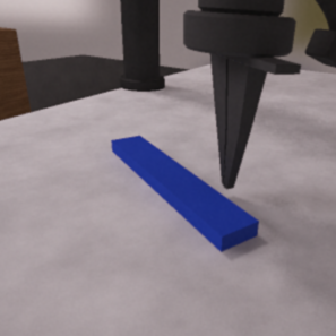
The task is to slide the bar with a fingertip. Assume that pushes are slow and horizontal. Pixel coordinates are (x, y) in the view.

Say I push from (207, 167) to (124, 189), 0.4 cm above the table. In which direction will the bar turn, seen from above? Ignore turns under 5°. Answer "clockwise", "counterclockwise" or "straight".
counterclockwise
